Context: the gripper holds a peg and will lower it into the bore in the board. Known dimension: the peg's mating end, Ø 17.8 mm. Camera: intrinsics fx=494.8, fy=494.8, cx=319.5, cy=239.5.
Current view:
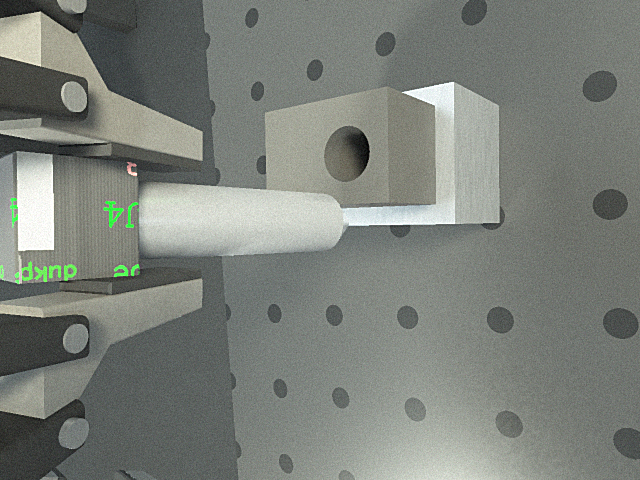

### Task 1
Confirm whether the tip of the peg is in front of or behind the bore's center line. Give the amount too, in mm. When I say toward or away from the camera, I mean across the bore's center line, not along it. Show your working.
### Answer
Leading end at (344, 222), bore at (346, 154)
Gap along the axis ≈ 1.8 mm
Pushed straight in, it lands at (347, 222)
Its miss has a component of 7.4 px toward the viewer
Scale that way ≈ 2.48 px/mm
Offset = 7.4 / 2.48 = 3.0 mm
=> 3.0 mm in front
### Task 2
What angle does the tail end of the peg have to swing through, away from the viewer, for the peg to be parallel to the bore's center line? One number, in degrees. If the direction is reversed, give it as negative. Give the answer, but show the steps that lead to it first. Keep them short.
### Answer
If it were straight, the peg would be seen about 35° from end-on
It's seen about 41° from end-on
Its tail end leans 41 - 35 = 6° away from the viewer, so its leading end points toward the viewer
=> -6
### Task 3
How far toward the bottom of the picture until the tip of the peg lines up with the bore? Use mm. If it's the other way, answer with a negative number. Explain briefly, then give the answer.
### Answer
Leading end at (344, 222), bore at (346, 154)
Gap along the axis ≈ 1.8 mm
Pushed straight in, it lands at (347, 222)
Its miss has a component of 68.1 px toward the bottom of the picture
Scale that way ≈ 3.06 px/mm
Offset = 68.1 / 3.06 = 22.3 mm
=> -22.3
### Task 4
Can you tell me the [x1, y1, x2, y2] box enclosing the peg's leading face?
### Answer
[340, 216, 349, 228]
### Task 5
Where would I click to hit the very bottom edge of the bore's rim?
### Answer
(343, 181)
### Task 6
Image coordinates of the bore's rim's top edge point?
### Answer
(348, 125)
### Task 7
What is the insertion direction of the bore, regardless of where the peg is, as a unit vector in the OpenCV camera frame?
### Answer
[0.62, -0.04, 0.78]
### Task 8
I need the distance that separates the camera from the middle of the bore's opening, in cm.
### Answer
16.5 cm
